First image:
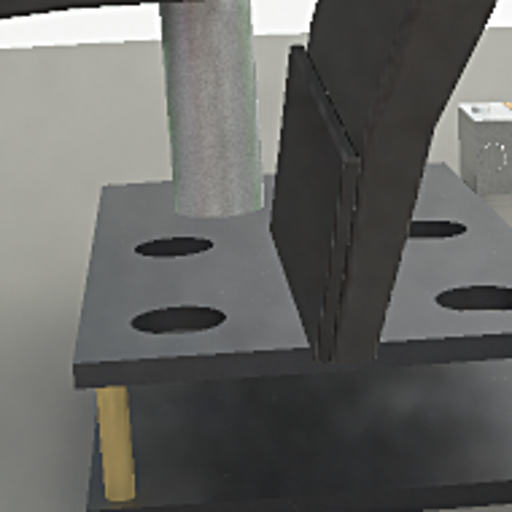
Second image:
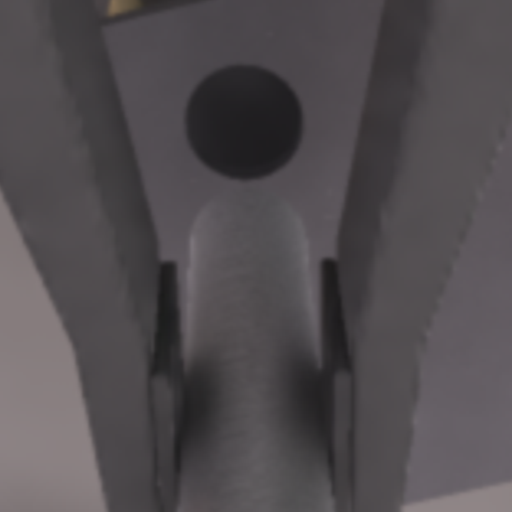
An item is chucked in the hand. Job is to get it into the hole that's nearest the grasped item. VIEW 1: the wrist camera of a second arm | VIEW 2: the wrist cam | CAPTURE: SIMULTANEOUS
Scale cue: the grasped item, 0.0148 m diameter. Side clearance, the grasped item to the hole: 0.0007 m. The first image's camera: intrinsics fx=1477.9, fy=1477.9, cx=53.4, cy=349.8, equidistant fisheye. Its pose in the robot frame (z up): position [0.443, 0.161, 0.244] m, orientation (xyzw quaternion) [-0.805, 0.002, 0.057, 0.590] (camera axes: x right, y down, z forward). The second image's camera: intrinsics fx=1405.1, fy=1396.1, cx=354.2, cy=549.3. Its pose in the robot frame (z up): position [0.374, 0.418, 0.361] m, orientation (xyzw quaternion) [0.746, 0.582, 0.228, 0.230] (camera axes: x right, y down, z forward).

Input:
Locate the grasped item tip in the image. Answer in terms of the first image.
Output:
[219, 207]
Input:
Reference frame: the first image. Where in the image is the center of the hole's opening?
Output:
[178, 319]
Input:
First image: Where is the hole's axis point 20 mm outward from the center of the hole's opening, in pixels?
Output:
[169, 204]
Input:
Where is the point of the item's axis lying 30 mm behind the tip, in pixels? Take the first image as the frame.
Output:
[206, 25]
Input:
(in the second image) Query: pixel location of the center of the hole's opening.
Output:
[244, 123]
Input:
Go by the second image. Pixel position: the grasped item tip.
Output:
[248, 241]
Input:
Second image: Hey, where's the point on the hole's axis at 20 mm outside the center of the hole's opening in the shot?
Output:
[245, 182]
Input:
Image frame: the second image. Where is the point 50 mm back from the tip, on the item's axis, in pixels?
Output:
[254, 455]
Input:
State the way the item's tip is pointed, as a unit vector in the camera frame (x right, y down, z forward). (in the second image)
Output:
[-0.07, -0.61, 0.79]
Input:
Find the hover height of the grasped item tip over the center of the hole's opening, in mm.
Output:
19.3 mm
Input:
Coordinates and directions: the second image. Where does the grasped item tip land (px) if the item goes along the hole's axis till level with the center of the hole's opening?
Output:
[247, 182]
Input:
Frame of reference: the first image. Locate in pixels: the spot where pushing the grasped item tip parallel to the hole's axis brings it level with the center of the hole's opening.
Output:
[227, 319]
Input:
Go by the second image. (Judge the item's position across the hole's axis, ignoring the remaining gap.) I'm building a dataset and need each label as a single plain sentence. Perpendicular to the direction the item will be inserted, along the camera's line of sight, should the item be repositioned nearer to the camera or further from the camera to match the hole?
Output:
It should be repositioned nearer to the camera.
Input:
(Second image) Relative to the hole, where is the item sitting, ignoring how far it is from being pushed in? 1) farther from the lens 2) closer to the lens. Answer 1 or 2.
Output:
1
